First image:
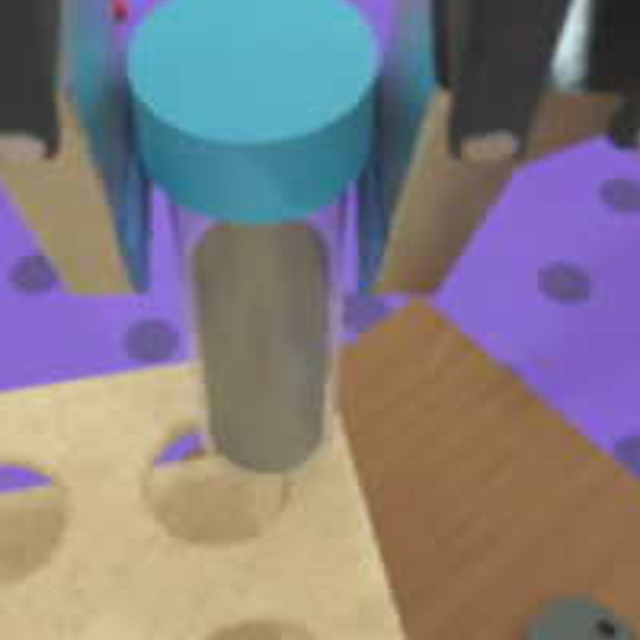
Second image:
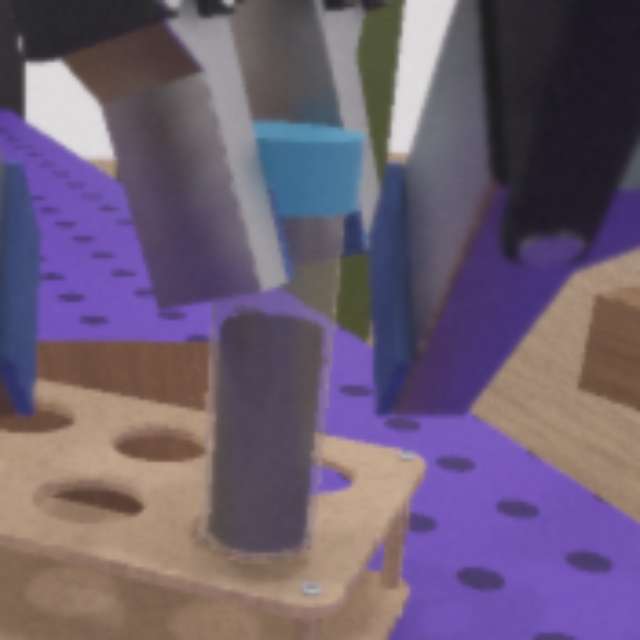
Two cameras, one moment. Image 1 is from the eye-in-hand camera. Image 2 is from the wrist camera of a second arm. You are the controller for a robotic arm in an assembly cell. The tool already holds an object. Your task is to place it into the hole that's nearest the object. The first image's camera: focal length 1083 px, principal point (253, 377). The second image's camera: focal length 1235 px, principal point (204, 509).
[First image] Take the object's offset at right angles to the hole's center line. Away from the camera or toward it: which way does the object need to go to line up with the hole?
toward
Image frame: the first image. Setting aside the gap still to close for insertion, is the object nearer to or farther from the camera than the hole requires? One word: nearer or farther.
farther
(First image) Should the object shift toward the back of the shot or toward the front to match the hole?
Toward the front
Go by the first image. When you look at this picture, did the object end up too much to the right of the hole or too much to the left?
right
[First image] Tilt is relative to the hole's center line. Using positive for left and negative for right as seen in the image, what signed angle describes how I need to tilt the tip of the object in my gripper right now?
2°
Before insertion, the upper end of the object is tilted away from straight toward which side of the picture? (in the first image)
Left
